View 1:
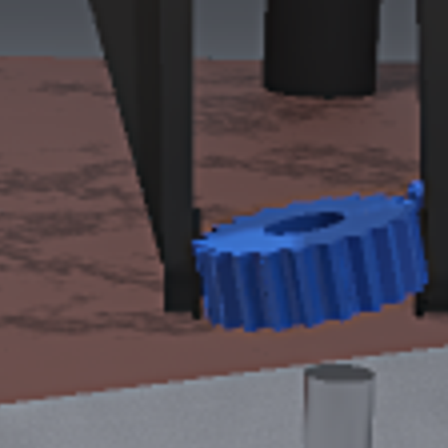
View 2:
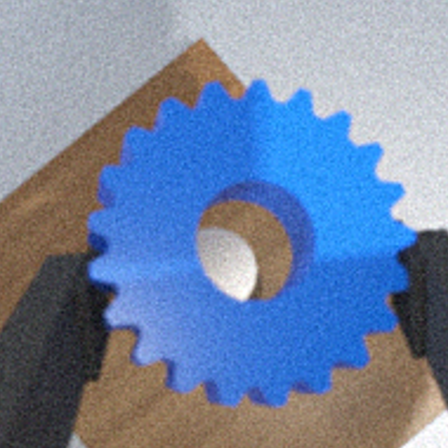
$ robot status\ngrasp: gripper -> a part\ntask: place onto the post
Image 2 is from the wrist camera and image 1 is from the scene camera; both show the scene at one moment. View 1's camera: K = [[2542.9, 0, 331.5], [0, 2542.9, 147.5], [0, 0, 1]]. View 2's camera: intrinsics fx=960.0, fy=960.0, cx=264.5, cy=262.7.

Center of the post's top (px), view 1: [340, 373]
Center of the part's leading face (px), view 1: [317, 297]
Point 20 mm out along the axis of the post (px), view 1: [346, 249]
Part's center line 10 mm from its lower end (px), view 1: [306, 236]
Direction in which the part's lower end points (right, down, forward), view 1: [0.17, 0.97, 0.18]
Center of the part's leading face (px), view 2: [238, 254]
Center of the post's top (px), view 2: [212, 270]
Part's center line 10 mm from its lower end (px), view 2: [253, 242]
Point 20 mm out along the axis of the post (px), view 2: [197, 251]
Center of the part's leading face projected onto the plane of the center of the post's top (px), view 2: [244, 265]
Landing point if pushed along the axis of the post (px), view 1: [313, 372]
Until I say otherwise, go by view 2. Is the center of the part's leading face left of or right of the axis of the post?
Right
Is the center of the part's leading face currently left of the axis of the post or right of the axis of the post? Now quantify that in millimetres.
Right, 4 mm
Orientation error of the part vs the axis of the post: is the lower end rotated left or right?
Left
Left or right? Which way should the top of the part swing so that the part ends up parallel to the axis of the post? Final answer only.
Left
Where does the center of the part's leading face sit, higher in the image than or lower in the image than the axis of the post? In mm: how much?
Higher, 1 mm
